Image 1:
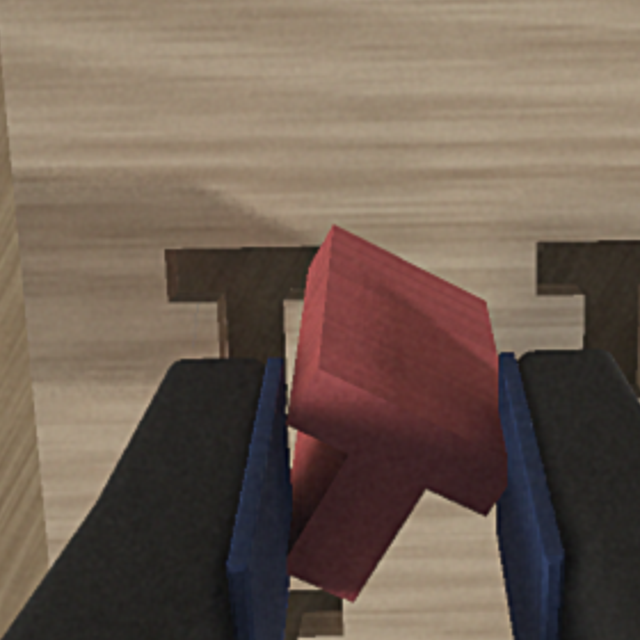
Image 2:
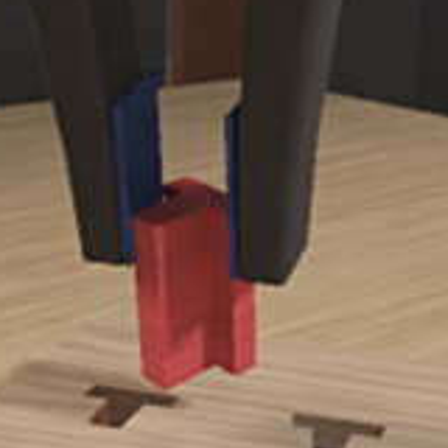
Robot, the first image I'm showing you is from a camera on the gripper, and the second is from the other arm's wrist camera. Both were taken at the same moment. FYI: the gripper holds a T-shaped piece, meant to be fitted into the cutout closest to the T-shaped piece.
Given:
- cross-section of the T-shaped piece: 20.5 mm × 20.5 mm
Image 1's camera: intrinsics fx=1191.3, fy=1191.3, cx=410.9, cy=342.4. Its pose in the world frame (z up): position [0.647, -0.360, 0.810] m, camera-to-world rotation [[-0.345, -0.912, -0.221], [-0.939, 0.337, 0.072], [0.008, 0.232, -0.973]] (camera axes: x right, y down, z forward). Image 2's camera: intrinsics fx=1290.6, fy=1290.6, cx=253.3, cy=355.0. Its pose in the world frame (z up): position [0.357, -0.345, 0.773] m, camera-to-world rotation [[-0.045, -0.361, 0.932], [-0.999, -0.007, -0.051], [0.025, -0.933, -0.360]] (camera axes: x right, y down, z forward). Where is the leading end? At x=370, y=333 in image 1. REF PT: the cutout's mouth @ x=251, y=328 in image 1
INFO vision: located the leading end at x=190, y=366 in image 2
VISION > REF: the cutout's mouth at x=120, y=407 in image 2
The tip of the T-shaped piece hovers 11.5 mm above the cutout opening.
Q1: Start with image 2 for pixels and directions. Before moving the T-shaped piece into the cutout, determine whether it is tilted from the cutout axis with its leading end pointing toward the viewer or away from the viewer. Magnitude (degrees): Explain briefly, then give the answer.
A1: If it were straight, the T-shaped piece would be seen about 68° from end-on
It's seen about 58° from end-on
Its back end leans 68 - 58 = 10° toward the viewer, so its leading end points away from the viewer
=> Away, 10 degrees
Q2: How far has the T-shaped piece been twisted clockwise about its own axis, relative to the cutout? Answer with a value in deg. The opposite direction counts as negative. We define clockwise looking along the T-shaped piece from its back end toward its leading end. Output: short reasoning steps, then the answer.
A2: Across its leading end, its midline runs from x=153, y=384 to x=224, y=348
Matched to the cutout, that would run from x=174, y=391 to x=204, y=342
So it's rolled about 30° clockwise
=> 30
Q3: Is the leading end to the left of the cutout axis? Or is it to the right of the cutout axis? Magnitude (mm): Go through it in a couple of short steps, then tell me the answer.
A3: Leading end at x=190, y=366, cutout at x=120, y=407
Gap along the axis ≈ 11.5 mm
Pushed straight in, it lands at x=189, y=414
Its miss has a component of 69.5 px to the right
Scale that way ≈ 4.53 px/mm
Offset = 69.5 / 4.53 = 15.3 mm
=> Right, 15.3 mm
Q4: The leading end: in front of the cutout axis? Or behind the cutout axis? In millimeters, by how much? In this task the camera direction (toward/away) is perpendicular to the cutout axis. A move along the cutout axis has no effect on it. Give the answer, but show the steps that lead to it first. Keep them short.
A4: Image 2: leading end at x=190, y=366, cutout at x=120, y=407
Image 1: leading end at x=370, y=333, cutout at x=251, y=328
Let g be the gap along the axis, d the offset away from image 2's camera, and s the offset to the right in image 2
s ≈ 15.3 mm
In image 2 it looks 8.8 mm out along the axis: 0.92 g + 0.4 d - 0.01 s = 8.8
In image 1 it looks 12.7 mm across the axis (right is positive): -0.78 d + 0.62 s = 12.7
Solving: g = 11.5 mm, d = -4.1 mm
=> In front, 4.1 mm
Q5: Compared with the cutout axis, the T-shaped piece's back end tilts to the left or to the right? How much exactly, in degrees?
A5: Left, 3 degrees
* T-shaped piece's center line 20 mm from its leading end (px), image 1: x=368, y=410
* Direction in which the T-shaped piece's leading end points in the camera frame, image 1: [-0.03, -0.42, 0.91]
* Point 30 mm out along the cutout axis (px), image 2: x=118, y=279
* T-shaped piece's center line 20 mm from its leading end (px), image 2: x=185, y=285
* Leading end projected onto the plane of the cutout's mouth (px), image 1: x=372, y=313
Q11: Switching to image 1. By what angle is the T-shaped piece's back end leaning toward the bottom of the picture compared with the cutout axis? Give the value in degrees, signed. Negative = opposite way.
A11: 11
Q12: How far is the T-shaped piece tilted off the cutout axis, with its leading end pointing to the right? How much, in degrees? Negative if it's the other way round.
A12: -1
